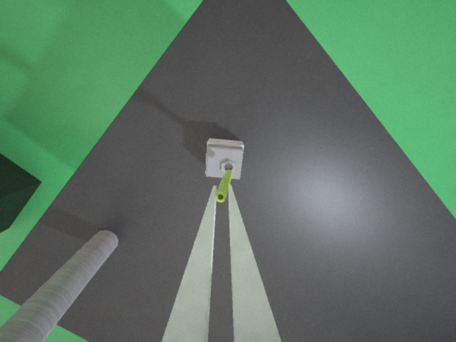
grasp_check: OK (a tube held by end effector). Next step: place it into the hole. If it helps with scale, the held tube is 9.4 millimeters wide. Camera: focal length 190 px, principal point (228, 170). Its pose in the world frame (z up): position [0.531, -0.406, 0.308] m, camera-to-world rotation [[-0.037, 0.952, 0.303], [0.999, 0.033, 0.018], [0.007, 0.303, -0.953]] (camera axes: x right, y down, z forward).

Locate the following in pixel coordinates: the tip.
(228, 173)
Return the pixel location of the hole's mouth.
(228, 167)
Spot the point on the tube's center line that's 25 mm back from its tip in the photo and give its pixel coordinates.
(226, 179)
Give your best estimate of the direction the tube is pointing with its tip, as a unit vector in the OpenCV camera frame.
[0.10, -0.25, 0.96]
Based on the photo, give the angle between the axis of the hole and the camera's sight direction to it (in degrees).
17
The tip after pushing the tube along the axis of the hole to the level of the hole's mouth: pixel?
(228, 167)
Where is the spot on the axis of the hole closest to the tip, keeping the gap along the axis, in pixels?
(228, 174)
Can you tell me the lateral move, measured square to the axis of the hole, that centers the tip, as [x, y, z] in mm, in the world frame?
[1.2, 0.2, 0.0]
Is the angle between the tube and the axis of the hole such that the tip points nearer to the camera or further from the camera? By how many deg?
3 deg further
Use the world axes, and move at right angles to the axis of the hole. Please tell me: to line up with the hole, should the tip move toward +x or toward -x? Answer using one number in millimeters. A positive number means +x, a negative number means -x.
1.2
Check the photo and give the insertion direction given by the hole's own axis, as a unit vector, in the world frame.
[0.00, 0.00, -1.00]
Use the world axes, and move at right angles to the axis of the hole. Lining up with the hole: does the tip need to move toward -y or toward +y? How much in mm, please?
0.2 mm +y
